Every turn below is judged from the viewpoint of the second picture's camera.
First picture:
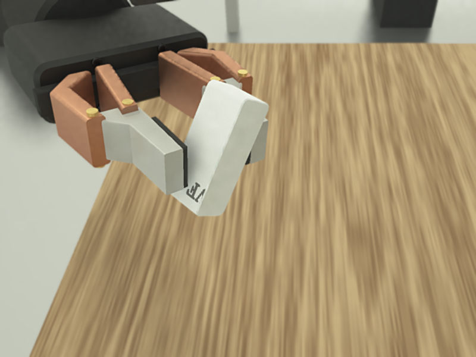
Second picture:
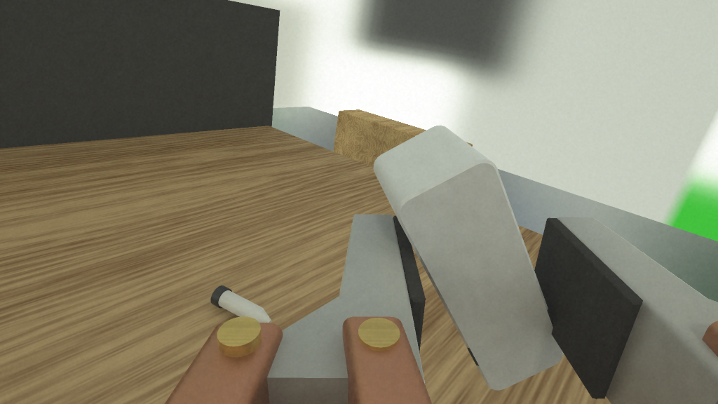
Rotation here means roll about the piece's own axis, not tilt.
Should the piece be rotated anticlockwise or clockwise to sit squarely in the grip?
clockwise

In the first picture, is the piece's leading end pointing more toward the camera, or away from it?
toward

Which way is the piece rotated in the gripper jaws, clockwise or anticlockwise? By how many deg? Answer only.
anticlockwise, 28°
